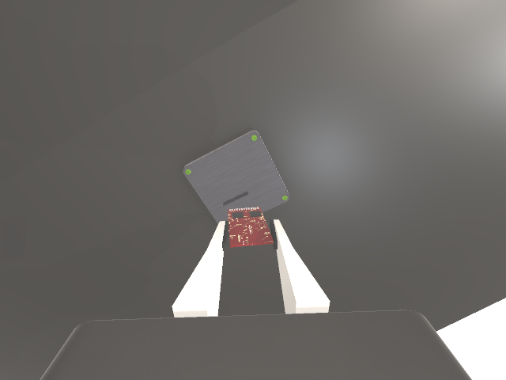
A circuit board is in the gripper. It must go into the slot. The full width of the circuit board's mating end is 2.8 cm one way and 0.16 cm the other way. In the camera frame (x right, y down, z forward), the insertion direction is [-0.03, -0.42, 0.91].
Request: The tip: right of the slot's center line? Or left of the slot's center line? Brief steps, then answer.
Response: Tip at [243, 208], slot at [234, 198]
Gap along the axis ≈ 45.0 mm
Pushed straight in, it lands at [243, 187]
Its miss has a component of 8.7 px right
Scale that way ≈ 0.97 px/mm
Offset = 8.7 / 0.97 = 9.0 mm
=> Right

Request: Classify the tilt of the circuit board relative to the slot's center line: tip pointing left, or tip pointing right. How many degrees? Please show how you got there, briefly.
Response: Tip at [243, 208]
50 mm back along its center line: [250, 238]
If it were straight, that would be at [243, 245]
The difference has a component of 6.6 px right
At about 1.49 px/mm, that's 6.6 / 1.49 = 4.4 mm
Its tail end leans asin(4.4 / 50) = 5° that way, so its tip points left
=> Left, 5 degrees

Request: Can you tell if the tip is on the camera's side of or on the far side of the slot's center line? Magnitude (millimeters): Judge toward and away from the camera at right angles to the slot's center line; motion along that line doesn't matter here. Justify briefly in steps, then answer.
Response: Tip at [243, 208], slot at [234, 198]
Gap along the axis ≈ 45.0 mm
Pushed straight in, it lands at [243, 187]
Its miss has a component of 12.2 px towards the camera
Scale that way ≈ 0.87 px/mm
Offset = 12.2 / 0.87 = 14.0 mm
=> Camera's side, 14.0 mm

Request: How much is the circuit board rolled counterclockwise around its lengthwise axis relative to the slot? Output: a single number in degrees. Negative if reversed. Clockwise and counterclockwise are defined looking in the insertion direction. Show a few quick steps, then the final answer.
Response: Across its tip, its midline runs from [227, 210] to [260, 207]
Matched to the slot, that would run from [229, 216] to [258, 201]
So it's rolled about 26° clockwise
=> -26

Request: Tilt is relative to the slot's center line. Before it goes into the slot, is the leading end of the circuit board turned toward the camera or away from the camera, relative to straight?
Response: away

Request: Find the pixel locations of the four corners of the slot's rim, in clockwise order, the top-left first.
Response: [221, 203], [246, 191], [248, 194], [223, 206]

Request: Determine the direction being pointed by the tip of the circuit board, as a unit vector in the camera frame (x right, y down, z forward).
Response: [-0.13, -0.32, 0.94]

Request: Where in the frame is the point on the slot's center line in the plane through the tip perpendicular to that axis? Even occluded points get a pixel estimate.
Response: [232, 222]
